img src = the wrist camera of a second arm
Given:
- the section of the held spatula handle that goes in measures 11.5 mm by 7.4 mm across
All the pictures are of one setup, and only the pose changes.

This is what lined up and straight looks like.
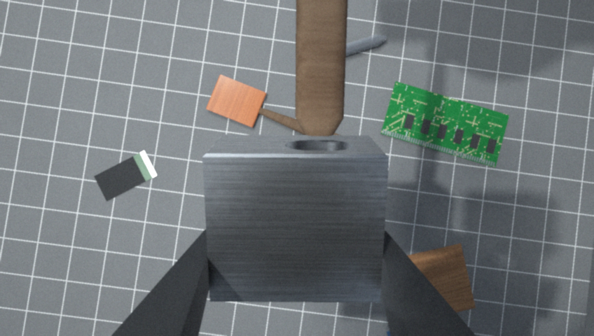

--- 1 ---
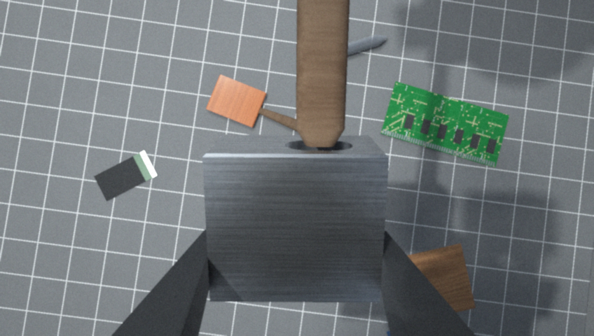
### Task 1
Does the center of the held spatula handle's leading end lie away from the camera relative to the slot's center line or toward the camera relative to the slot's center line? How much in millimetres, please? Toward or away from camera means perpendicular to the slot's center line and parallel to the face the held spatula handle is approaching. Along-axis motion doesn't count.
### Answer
toward, 2.0 mm
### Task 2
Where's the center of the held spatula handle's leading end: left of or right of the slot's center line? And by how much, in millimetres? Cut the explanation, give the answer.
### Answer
right, 0.2 mm
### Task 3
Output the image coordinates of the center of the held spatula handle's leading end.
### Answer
(319, 145)
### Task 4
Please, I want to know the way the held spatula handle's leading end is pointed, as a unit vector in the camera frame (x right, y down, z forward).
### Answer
[-0.01, 0.97, 0.26]
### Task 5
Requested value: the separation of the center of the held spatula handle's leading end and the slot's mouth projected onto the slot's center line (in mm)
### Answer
0.4 mm

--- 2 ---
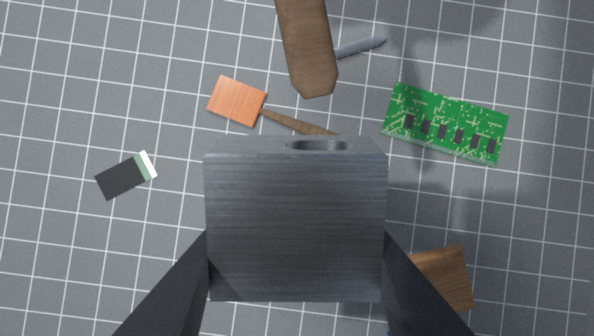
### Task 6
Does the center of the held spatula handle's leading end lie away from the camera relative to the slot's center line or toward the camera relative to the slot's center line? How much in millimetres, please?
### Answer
away, 0.1 mm
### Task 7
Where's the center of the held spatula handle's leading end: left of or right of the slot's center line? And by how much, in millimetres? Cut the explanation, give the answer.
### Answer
left, 0.4 mm
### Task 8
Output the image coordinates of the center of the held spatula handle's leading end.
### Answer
(318, 96)
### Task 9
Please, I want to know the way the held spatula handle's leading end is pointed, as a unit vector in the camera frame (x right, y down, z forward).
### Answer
[0.20, 0.97, 0.10]
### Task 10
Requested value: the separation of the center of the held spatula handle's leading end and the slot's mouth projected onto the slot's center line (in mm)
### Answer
11.7 mm

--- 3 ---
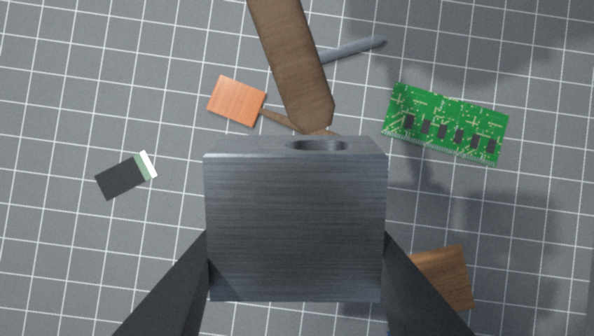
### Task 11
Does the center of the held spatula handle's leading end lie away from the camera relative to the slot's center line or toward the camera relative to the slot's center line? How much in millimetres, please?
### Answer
0.0 mm
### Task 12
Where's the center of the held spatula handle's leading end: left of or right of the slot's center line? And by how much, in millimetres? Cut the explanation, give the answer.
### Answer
left, 0.3 mm
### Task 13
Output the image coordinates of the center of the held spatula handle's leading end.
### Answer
(317, 128)
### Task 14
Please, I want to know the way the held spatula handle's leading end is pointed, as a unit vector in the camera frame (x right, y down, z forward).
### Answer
[0.34, 0.91, 0.23]
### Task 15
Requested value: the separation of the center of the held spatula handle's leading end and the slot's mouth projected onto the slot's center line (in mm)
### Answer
4.0 mm

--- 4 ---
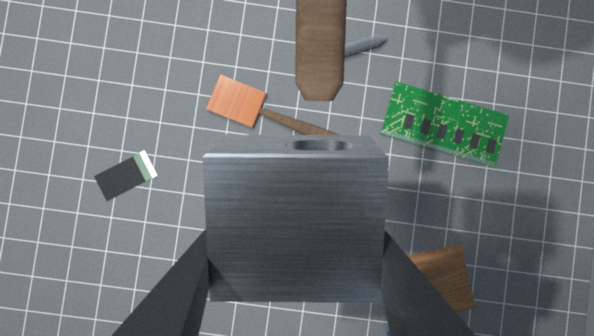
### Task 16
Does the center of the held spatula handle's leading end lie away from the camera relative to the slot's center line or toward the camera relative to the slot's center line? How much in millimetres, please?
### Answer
away, 2.1 mm
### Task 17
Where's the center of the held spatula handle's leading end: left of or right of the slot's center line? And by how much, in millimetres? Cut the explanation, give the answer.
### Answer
left, 0.2 mm
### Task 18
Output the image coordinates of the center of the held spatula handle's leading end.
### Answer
(319, 100)
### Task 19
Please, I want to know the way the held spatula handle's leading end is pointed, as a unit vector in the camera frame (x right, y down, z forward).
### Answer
[-0.01, 0.97, 0.26]
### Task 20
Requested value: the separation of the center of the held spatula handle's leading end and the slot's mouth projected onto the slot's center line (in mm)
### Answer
10.6 mm

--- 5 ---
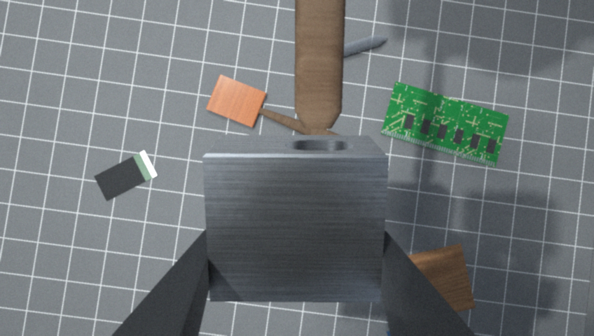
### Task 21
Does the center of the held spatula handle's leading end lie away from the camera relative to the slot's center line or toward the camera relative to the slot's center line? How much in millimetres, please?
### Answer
away, 2.7 mm
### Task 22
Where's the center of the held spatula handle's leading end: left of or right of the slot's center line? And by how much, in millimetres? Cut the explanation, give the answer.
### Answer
left, 0.4 mm
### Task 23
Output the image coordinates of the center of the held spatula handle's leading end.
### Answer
(317, 127)
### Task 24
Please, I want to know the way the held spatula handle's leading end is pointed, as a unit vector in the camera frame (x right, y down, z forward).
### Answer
[-0.01, 0.97, 0.26]
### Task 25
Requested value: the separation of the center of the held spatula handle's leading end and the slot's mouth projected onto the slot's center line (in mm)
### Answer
3.9 mm

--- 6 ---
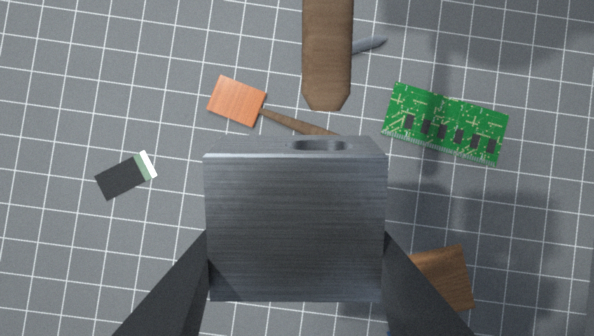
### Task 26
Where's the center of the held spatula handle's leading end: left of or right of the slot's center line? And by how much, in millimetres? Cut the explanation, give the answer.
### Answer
right, 1.4 mm
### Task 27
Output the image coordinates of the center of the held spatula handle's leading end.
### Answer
(325, 110)
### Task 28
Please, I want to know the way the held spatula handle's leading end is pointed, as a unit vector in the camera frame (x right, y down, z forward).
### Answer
[-0.01, 0.97, 0.26]
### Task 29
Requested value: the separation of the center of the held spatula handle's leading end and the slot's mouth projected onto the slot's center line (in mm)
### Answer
8.5 mm

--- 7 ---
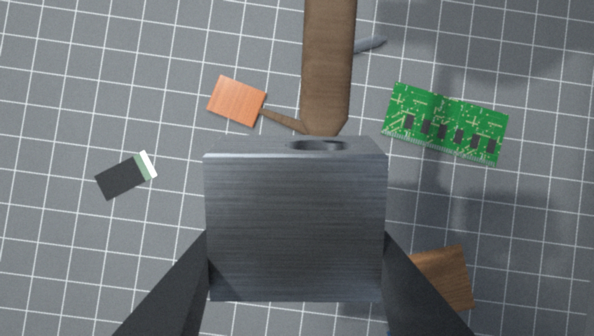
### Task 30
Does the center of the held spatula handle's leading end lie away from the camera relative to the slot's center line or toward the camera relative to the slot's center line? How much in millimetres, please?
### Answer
toward, 2.1 mm
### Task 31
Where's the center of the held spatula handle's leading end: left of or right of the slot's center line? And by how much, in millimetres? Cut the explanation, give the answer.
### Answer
right, 0.8 mm
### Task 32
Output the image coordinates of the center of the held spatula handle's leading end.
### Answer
(322, 134)
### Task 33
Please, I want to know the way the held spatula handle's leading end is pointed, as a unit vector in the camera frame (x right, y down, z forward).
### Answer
[-0.05, 0.96, 0.26]
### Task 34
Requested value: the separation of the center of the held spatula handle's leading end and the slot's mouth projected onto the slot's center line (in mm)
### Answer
2.9 mm
